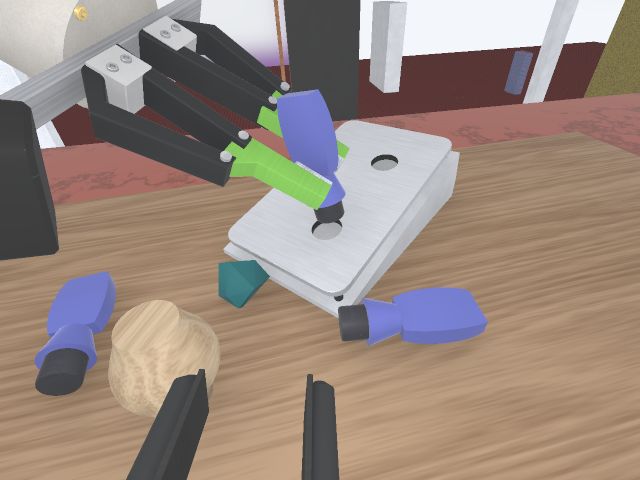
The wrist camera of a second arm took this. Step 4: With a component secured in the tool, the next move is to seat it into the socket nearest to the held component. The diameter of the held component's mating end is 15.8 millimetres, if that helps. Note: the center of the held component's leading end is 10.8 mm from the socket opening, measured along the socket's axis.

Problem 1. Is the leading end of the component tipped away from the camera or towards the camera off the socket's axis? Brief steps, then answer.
Leading end at [330, 215]
50 mm back along its center line: [305, 124]
If it were straight, that would be at [312, 134]
The difference has a component of 13.8 px away from the camera
At about 1.14 px/mm, that's 13.8 / 1.14 = 12.1 mm
Its back end leans asin(12.1 / 50) = 14° that way, so its leading end points towards the camera
So: towards
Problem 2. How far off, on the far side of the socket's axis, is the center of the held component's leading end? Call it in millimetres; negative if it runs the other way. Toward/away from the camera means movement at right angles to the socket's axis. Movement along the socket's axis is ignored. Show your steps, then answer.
Leading end at [330, 215], socket at [326, 228]
Gap along the axis ≈ 10.8 mm
Pushed straight in, it lands at [333, 229]
Its miss has a component of 2.6 px towards the camera
Scale that way ≈ 1.26 px/mm
Offset = 2.6 / 1.26 = 2.1 mm
So: -2.1
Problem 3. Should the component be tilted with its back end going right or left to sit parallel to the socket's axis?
right
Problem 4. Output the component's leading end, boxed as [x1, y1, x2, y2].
[317, 208, 343, 223]
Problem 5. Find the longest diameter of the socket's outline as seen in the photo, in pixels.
31 px
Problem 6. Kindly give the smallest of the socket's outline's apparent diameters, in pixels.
22 px
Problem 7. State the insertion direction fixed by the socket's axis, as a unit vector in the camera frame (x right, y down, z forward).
[0.18, 0.65, 0.74]
